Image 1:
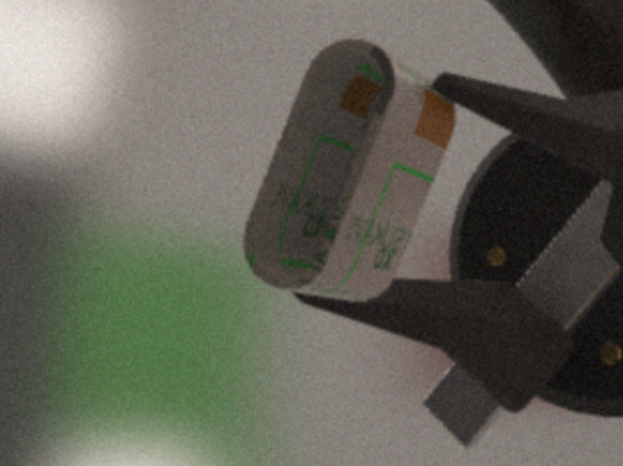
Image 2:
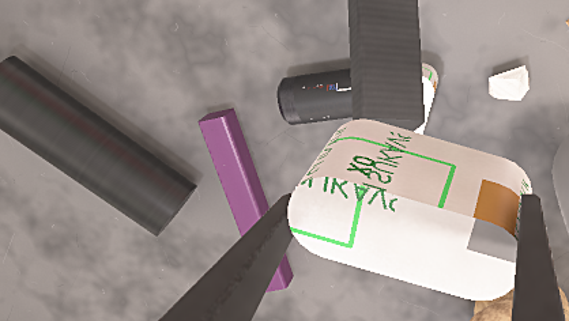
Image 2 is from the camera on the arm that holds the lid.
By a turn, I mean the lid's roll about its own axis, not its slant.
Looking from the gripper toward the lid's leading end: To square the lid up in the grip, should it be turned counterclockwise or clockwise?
counterclockwise
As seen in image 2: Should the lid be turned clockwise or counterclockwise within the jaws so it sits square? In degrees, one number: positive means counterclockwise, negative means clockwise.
17
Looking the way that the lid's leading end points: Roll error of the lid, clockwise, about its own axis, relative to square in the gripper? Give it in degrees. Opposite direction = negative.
17
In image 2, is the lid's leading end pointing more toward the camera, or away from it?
away
